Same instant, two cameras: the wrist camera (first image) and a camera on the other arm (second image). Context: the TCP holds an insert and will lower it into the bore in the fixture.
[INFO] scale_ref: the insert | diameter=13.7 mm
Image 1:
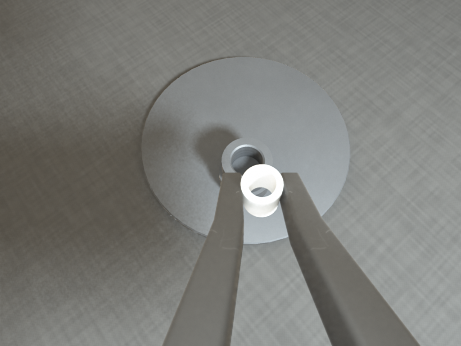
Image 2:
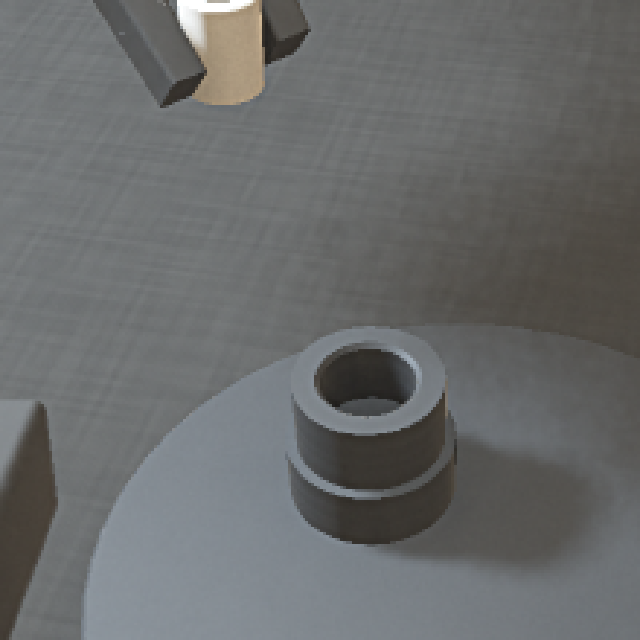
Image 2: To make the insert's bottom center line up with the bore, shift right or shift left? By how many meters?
0.0208 m right

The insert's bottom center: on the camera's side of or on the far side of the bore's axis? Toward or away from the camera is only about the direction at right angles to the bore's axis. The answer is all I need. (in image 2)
Far side

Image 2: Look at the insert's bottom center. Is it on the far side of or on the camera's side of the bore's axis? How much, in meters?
0.0302 m to the far side

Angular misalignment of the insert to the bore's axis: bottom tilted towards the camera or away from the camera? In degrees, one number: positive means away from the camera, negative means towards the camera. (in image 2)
-2

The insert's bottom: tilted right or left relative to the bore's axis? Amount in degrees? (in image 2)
3° left
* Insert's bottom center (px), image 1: (260, 199)
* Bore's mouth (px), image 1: (247, 160)
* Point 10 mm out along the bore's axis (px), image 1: (248, 152)
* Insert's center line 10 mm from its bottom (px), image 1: (261, 190)
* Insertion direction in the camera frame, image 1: [0.00, 0.38, 0.93]
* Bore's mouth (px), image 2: (367, 378)
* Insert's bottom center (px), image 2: (224, 84)
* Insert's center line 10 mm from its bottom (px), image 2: (221, 31)
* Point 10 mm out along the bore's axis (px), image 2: (365, 337)
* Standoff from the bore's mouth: 0.0446 m
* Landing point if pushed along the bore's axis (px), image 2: (248, 281)
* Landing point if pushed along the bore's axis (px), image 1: (253, 225)

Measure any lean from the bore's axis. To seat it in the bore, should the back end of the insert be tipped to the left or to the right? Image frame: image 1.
right

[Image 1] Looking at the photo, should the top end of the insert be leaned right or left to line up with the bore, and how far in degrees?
Right, 3°

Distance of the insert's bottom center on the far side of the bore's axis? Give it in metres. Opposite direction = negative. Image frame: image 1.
-0.0355

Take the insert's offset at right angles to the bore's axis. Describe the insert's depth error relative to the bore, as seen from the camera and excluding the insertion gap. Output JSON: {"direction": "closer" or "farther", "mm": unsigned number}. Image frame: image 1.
{"direction": "closer", "mm": 35.5}
